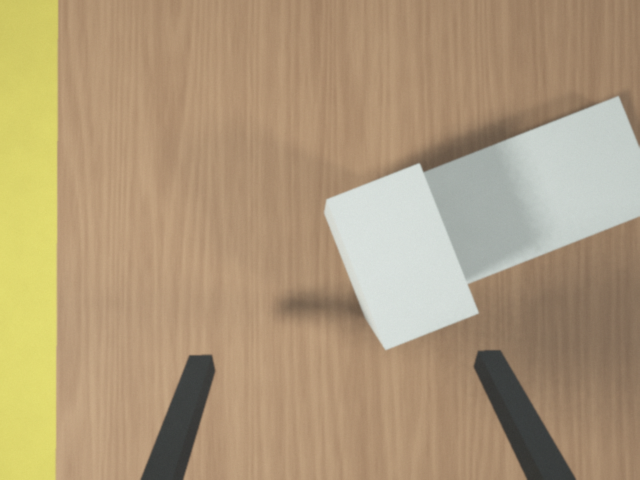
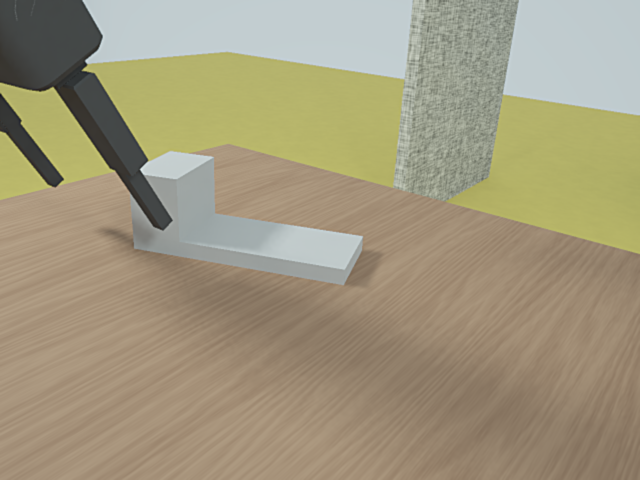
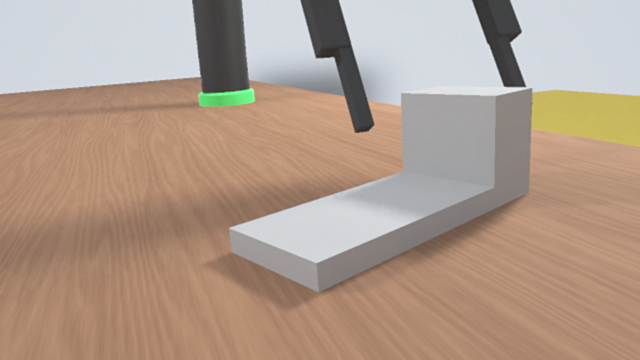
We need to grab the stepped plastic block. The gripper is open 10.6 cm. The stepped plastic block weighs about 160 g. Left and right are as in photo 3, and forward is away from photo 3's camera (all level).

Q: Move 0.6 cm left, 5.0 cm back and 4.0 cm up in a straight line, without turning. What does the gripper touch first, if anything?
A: Nothing
